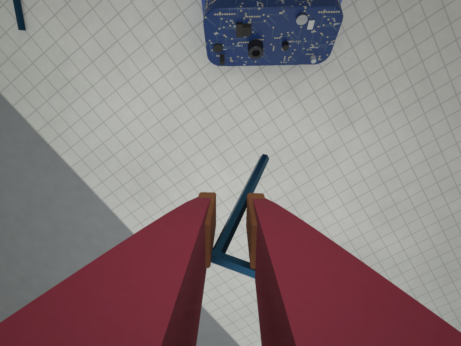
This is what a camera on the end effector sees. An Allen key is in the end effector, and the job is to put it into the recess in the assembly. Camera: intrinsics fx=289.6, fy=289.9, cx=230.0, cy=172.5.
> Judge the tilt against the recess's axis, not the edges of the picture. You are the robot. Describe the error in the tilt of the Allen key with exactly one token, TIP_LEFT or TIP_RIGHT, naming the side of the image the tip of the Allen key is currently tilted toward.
TIP_RIGHT
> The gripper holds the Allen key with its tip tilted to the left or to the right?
The tip is tilted to the right.
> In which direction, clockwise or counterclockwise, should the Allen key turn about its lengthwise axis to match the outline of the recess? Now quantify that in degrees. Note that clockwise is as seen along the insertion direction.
Hard to tell from this view: somewhere between 3 degrees clockwise and 34 degrees counterclockwise. I'd look again from closer, or from another side.
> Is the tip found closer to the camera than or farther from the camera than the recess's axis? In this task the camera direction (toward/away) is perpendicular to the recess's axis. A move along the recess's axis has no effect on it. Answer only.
Farther
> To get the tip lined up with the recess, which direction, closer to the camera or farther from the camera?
Closer
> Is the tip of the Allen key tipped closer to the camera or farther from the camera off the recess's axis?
Farther
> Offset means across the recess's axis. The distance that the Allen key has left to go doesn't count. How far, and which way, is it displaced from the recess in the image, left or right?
2 mm right
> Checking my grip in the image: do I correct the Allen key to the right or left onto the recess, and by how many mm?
Left, 2 mm
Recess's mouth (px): (255, 53)
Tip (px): (264, 157)
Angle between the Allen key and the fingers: 30 degrees
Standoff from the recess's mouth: 78 mm
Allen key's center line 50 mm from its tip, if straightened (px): (270, 250)
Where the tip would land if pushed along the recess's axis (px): (258, 54)
